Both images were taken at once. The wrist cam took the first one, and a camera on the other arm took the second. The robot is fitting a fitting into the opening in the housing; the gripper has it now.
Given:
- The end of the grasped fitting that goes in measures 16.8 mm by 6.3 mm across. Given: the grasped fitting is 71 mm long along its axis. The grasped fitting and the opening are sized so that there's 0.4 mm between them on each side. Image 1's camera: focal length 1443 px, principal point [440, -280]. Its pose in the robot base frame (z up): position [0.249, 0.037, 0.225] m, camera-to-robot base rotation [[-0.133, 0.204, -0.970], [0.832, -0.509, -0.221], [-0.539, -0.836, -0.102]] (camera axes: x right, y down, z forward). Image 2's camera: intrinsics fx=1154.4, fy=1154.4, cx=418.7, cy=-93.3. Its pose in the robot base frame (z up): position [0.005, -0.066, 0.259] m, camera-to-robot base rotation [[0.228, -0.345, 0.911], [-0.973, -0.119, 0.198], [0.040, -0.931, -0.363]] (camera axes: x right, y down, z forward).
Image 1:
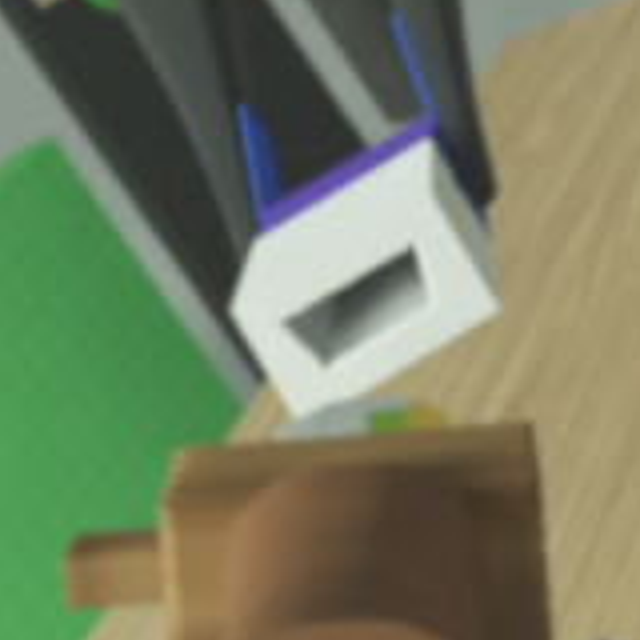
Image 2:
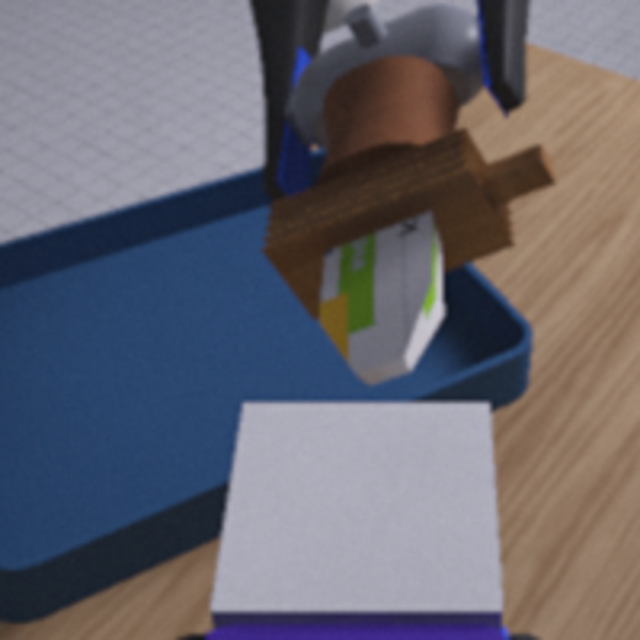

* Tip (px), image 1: [369, 409]
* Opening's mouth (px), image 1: [365, 310]
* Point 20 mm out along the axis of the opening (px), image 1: [356, 388]
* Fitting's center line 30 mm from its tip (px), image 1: [356, 573]
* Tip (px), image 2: [385, 372]
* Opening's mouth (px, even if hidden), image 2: [368, 451]
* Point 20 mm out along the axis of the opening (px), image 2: [374, 313]
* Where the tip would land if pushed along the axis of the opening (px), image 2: [381, 478]
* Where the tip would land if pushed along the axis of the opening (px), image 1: [374, 350]

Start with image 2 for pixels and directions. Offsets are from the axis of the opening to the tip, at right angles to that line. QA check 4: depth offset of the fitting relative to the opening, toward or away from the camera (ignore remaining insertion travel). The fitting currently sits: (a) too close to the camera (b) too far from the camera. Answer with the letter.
b

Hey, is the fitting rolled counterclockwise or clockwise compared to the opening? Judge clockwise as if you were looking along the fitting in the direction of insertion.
Clockwise

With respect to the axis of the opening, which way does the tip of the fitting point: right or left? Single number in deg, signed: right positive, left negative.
0
